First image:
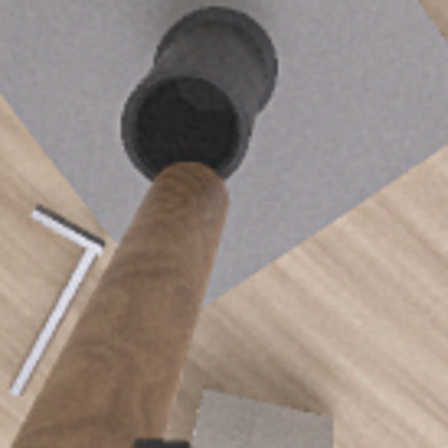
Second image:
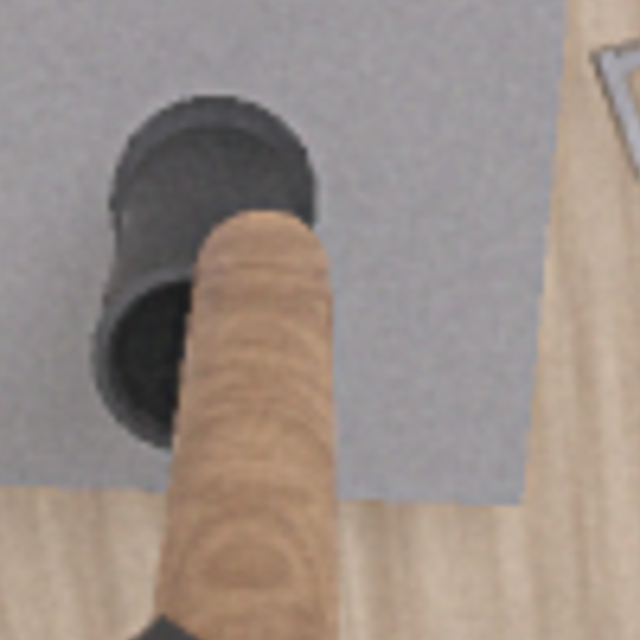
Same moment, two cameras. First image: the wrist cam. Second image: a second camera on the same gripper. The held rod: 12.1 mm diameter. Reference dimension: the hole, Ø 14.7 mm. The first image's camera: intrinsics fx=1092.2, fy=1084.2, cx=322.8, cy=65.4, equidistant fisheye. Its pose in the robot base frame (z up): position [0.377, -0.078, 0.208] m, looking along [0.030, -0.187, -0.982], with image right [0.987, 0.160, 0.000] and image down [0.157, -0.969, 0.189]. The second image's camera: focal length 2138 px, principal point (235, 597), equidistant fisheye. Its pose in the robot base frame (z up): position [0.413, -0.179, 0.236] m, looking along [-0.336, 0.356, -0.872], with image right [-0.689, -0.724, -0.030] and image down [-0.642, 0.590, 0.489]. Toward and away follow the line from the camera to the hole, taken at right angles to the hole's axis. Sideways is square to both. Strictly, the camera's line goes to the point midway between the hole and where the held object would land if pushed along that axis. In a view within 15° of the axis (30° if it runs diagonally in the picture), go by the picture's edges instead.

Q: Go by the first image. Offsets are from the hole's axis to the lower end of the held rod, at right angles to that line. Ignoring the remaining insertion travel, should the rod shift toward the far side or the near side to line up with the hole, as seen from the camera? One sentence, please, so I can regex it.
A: It should shift toward the near side.
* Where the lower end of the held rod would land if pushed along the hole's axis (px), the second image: (263, 273)
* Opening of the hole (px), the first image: (184, 130)
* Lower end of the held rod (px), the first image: (188, 201)
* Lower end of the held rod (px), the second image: (263, 274)
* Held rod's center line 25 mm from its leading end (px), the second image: (257, 387)
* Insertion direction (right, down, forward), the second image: [0.03, -0.49, 0.87]
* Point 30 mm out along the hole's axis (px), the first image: (153, 192)
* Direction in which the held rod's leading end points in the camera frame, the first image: [0.01, -0.18, 0.98]
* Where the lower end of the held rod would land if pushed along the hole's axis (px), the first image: (189, 200)

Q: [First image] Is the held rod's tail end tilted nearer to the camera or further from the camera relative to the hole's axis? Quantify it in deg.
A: 0.2° nearer
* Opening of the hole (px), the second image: (194, 361)
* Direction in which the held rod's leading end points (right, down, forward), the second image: [0.03, -0.50, 0.87]
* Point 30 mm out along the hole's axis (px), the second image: (176, 509)
